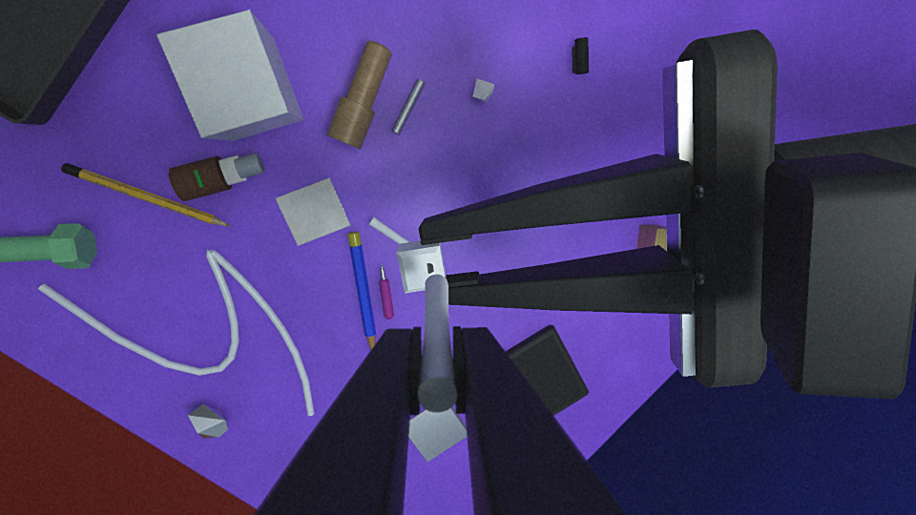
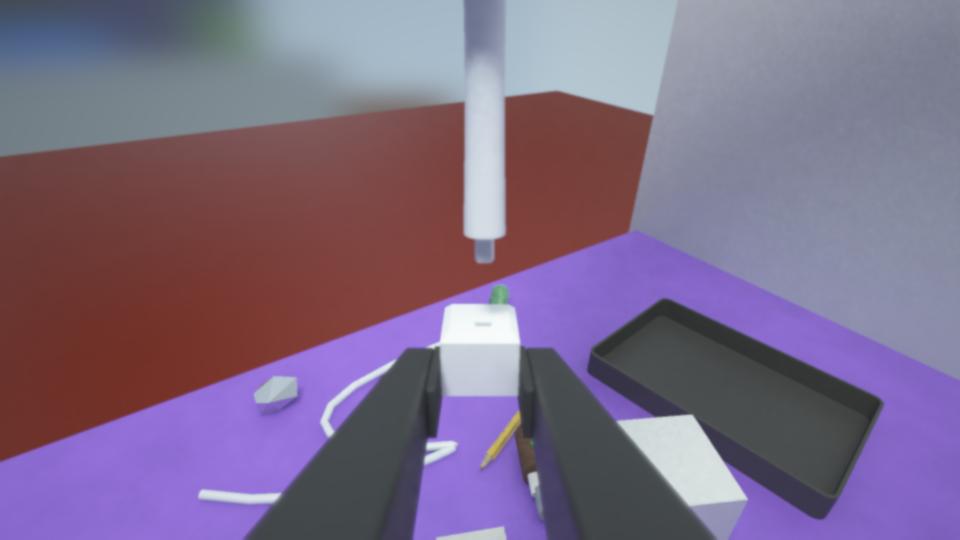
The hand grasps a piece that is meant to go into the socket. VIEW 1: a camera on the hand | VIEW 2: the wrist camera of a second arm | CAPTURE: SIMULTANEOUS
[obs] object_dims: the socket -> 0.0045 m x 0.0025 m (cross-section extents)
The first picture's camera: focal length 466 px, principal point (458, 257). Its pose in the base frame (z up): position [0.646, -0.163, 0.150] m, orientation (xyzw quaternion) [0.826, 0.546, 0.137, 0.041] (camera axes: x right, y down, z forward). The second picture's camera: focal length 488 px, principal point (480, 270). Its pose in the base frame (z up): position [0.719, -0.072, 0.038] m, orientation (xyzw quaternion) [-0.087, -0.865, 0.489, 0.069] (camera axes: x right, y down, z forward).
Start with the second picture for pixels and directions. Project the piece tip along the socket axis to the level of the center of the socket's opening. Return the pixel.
(484, 330)
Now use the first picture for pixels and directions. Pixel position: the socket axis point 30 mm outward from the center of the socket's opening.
(428, 294)
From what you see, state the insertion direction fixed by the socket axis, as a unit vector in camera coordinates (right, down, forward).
[-0.04, -0.28, 0.96]
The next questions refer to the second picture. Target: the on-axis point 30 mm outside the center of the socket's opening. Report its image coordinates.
(483, 196)
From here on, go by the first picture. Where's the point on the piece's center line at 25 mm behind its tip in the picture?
(436, 305)
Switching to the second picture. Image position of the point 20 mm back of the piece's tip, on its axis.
(484, 166)
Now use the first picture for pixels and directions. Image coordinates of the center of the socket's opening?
(430, 268)
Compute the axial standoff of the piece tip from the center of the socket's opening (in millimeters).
16.6
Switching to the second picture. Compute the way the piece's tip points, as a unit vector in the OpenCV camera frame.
[0.00, 0.92, 0.38]
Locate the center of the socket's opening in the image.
(483, 324)
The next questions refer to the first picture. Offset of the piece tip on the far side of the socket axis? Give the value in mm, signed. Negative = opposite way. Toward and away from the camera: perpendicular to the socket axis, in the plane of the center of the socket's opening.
-0.7
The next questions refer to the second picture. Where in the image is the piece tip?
(484, 261)
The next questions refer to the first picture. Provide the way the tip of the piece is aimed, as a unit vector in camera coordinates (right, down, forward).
[-0.05, -0.28, 0.96]
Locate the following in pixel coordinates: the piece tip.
(436, 280)
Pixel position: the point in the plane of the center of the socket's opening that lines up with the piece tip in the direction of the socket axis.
(436, 266)
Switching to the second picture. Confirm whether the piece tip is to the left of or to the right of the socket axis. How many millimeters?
0.2 mm right
